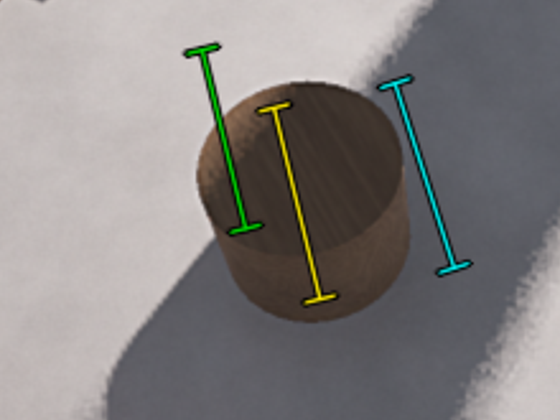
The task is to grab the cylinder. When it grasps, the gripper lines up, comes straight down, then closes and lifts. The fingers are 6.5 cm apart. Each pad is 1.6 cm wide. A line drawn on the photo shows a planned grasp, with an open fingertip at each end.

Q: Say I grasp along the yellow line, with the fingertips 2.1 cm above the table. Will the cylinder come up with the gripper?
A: Yes.
